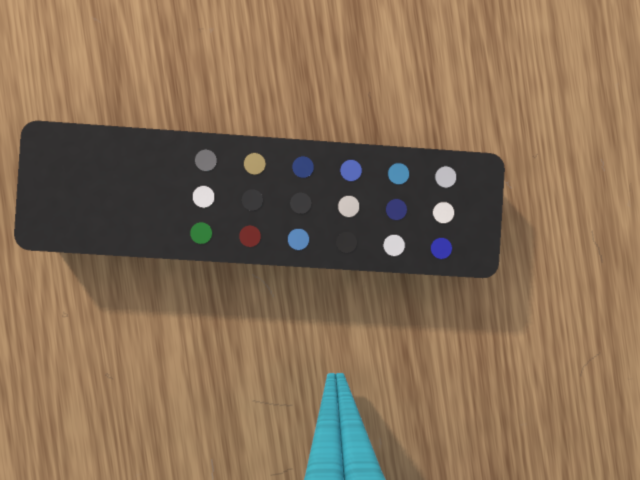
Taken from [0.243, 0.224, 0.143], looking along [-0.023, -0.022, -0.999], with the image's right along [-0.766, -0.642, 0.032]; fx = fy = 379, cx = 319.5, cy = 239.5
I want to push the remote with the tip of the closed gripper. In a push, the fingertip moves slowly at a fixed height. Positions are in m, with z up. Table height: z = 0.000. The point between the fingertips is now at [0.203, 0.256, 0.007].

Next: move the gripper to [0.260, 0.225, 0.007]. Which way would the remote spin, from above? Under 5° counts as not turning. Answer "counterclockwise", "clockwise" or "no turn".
no turn
